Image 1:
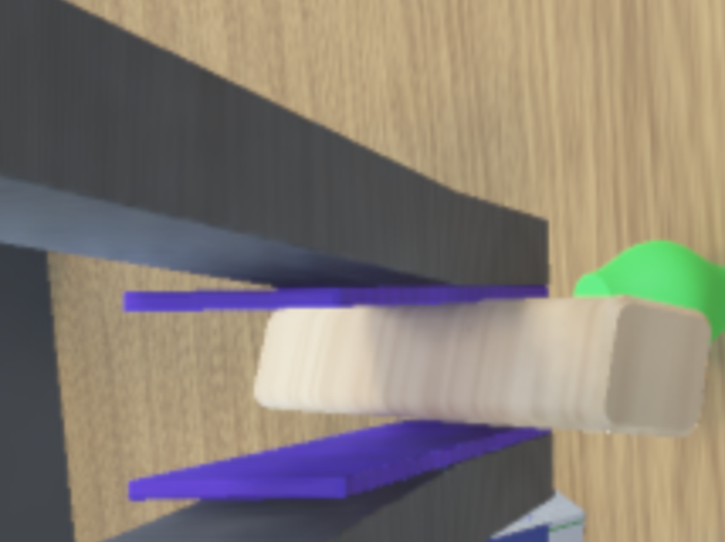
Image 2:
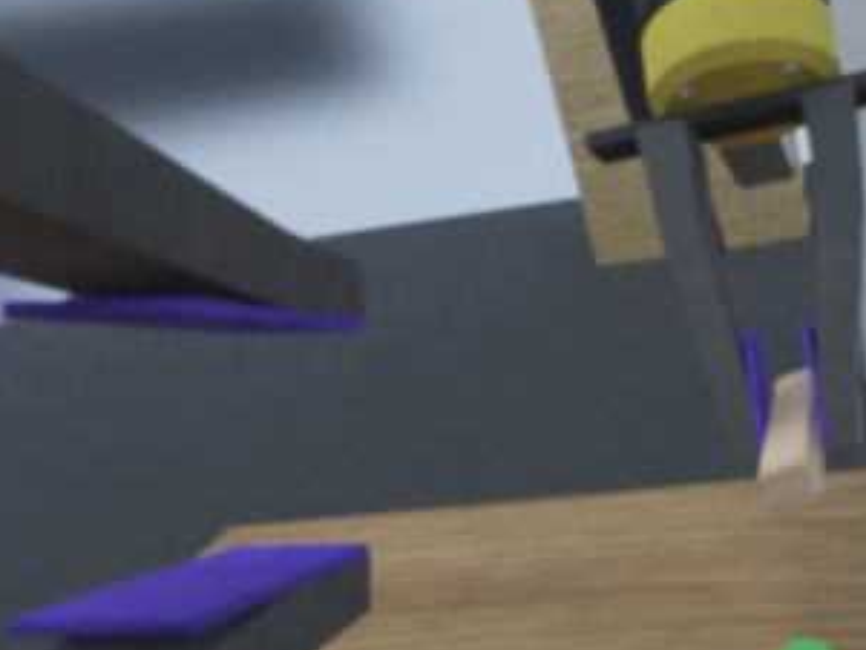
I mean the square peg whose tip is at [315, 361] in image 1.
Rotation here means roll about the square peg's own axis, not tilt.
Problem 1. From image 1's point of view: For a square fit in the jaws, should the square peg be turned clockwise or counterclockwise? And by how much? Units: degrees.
12° counterclockwise
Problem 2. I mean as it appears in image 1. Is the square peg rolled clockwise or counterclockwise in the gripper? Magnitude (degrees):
12° clockwise
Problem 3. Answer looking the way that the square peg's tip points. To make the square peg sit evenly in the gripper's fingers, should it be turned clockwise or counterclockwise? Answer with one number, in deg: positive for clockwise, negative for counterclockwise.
-12
